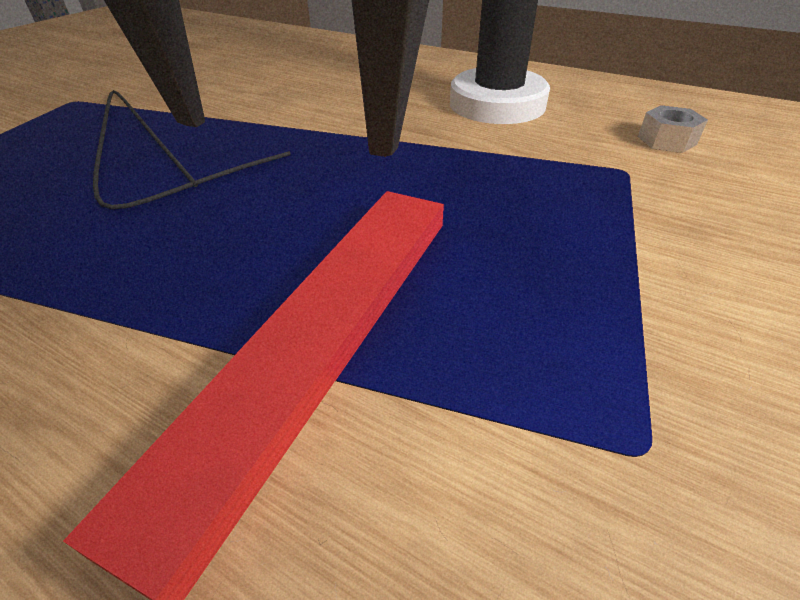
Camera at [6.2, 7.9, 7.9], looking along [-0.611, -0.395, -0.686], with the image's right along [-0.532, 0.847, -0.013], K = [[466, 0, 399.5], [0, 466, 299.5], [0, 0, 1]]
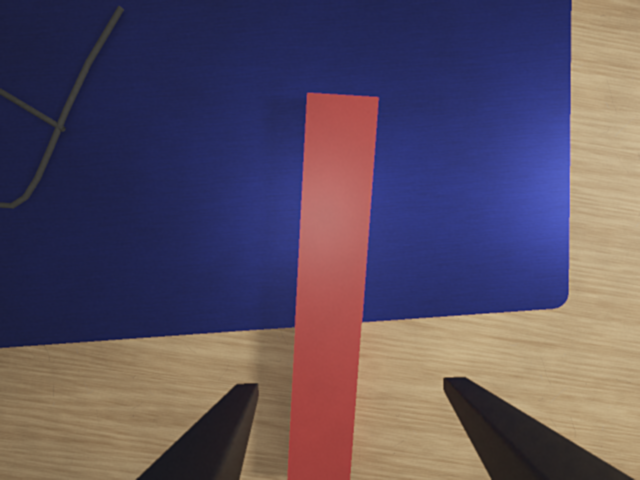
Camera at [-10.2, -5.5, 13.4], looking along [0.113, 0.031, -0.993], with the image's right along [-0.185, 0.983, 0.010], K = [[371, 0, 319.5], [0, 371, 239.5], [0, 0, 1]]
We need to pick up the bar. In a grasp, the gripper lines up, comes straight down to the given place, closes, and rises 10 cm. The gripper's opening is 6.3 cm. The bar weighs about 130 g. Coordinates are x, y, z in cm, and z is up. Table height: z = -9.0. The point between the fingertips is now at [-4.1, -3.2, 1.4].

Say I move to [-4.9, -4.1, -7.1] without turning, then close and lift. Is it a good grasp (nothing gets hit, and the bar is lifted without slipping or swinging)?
No

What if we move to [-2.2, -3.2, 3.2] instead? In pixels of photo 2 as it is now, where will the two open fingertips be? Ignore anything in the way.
[238, 479] and [449, 472]
